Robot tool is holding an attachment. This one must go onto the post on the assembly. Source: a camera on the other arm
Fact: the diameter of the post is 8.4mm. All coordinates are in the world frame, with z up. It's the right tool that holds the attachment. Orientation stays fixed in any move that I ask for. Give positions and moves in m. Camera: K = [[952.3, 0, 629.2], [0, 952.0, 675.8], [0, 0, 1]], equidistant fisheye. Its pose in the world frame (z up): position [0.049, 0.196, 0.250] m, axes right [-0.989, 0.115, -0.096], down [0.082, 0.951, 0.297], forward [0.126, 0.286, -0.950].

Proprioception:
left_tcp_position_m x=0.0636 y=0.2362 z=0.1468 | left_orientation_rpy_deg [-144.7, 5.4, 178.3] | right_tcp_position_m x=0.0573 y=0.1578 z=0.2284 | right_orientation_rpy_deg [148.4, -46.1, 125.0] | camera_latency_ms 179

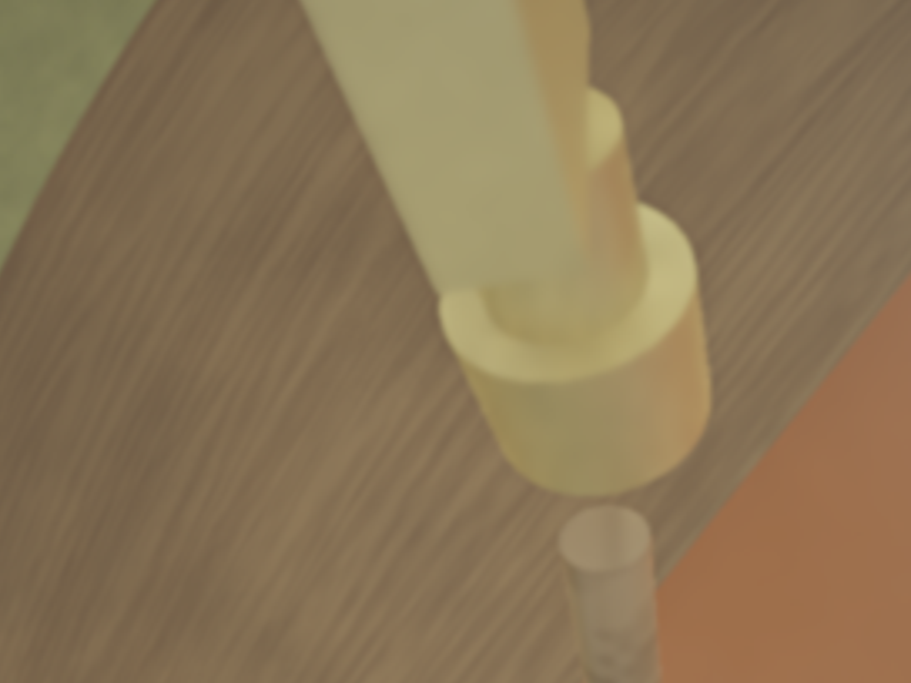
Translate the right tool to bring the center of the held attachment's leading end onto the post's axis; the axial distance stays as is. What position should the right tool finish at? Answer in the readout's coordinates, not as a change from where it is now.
x=0.0586 y=0.1570 z=0.2275
